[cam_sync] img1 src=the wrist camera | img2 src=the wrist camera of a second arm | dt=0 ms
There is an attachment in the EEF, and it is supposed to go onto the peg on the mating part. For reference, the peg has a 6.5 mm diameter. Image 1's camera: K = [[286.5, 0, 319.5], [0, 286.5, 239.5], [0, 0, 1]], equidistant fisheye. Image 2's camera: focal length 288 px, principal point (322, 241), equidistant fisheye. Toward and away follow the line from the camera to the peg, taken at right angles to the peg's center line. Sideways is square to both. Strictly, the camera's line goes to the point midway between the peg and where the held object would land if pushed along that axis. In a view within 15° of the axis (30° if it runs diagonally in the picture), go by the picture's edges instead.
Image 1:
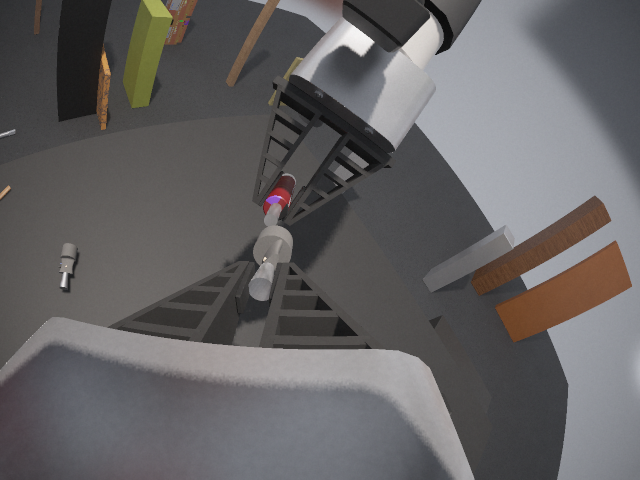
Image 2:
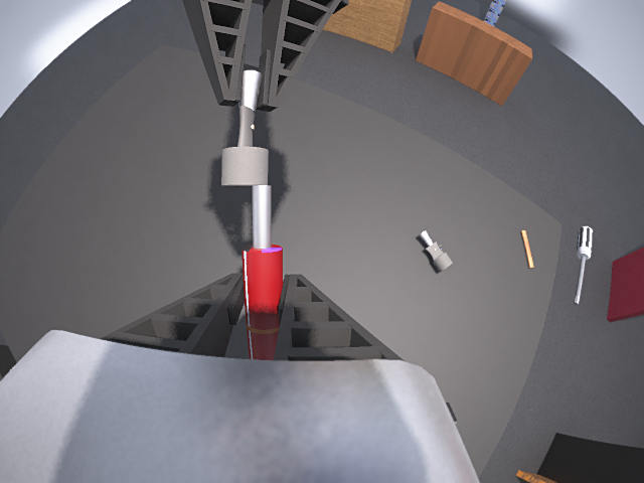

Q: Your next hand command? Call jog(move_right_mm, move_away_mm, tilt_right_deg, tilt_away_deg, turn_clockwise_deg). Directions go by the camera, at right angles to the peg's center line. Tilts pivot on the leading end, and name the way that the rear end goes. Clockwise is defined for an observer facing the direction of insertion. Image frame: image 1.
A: jog(-5.6, -9.5, 0, 0, 0)
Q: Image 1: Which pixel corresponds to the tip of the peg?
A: (270, 220)
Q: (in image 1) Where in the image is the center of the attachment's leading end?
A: (275, 241)
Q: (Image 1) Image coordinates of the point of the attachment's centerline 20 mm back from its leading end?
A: (270, 259)
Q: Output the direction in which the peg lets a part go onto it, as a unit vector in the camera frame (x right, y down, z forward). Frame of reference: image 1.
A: [-0.03, -0.38, 0.93]
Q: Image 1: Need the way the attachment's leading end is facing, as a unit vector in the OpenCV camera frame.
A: [-0.02, -0.37, 0.93]
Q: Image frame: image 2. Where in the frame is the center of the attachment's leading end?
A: (244, 186)
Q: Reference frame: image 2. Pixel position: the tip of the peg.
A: (261, 185)
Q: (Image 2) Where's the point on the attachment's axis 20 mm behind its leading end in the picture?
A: (246, 133)
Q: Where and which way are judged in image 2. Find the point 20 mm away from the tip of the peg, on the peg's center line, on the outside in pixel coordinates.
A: (263, 128)
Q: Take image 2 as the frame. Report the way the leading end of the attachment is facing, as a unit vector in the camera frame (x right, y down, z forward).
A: [-0.02, 0.99, 0.15]
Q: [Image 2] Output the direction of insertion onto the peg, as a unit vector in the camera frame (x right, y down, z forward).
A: [-0.01, 0.99, 0.15]
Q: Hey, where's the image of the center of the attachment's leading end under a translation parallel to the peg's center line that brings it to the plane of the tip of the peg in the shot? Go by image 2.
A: (244, 186)
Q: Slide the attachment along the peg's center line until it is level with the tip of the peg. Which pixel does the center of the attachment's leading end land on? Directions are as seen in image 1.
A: (275, 241)
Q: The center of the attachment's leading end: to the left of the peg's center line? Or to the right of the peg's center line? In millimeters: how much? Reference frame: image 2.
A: 6 mm left
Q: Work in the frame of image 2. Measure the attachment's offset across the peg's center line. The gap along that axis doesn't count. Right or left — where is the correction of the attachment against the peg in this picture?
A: Right
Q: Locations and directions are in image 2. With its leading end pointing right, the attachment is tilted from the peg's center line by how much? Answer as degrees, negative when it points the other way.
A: 0
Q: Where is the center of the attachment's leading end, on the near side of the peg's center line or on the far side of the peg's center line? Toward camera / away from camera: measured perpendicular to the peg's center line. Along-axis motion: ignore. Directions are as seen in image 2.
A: Far side
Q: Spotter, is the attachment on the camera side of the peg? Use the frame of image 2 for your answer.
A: No
